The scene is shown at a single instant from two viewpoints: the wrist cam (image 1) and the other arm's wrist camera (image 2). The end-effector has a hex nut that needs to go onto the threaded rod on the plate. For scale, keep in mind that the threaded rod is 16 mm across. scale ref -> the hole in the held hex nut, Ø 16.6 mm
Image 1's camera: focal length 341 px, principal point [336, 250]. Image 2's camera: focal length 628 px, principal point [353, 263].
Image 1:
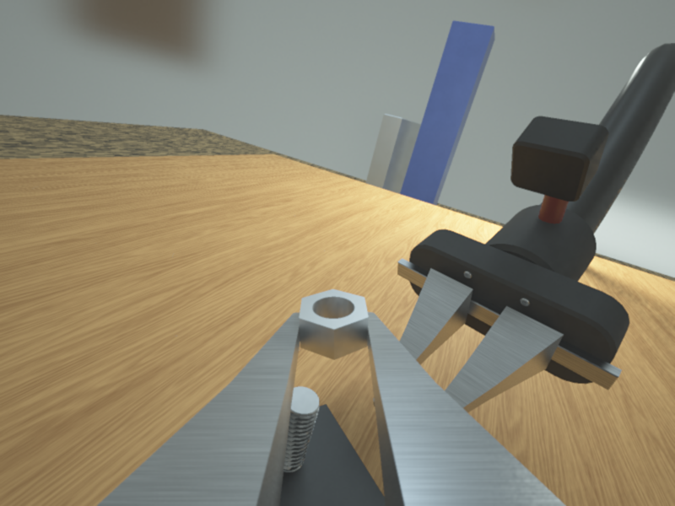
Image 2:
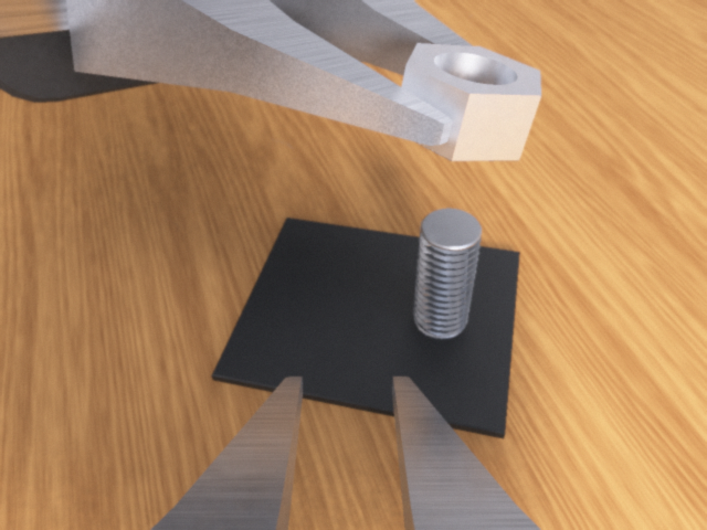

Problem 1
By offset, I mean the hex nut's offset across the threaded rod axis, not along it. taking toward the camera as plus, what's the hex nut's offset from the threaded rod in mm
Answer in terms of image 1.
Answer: -3.9 mm

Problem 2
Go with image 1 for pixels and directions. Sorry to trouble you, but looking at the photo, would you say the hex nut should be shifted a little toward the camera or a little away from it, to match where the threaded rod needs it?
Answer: toward

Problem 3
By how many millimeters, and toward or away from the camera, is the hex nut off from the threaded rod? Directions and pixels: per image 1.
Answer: 3.9 mm away from the camera.

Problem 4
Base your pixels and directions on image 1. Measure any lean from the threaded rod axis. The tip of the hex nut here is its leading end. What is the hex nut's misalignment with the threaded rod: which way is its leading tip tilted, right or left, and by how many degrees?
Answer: Right, 13 degrees

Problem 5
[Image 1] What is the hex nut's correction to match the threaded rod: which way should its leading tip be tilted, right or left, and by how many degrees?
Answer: Left, 13 degrees

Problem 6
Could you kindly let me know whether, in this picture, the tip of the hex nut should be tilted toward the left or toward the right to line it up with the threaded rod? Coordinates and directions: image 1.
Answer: The tip should be tilted toward the left.

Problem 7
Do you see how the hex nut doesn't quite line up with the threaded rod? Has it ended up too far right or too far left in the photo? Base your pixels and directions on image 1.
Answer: It's ended up too far right.
